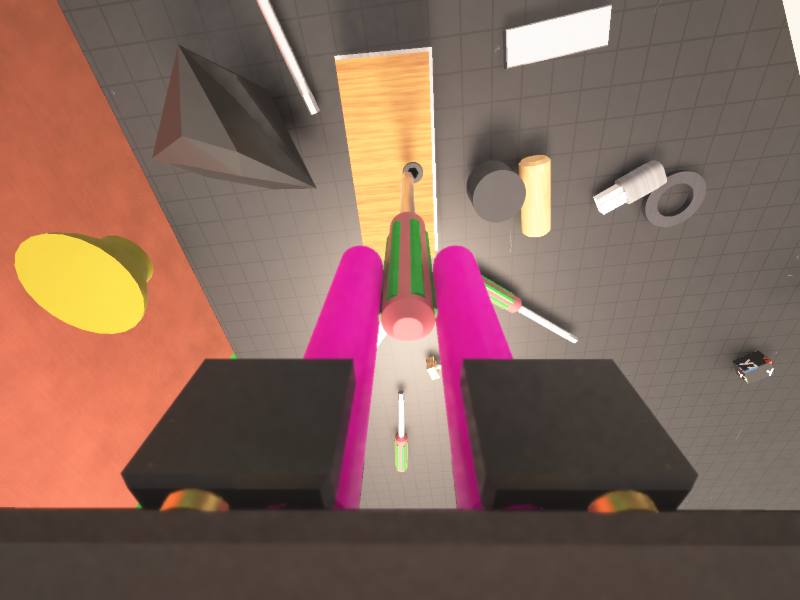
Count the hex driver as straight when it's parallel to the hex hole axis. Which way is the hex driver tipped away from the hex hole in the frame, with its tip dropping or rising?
rising

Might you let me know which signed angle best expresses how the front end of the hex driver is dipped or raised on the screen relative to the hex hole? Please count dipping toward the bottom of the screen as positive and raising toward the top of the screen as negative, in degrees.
-2°

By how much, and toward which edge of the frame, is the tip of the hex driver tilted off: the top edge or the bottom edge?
2° toward the top edge

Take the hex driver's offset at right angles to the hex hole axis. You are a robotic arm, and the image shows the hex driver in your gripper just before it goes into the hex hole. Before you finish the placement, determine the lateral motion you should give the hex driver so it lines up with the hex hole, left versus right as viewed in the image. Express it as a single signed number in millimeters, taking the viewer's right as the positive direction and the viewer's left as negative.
+2.8 mm

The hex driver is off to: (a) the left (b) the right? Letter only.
a

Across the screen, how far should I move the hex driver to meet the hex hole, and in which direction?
2.8 mm to the right
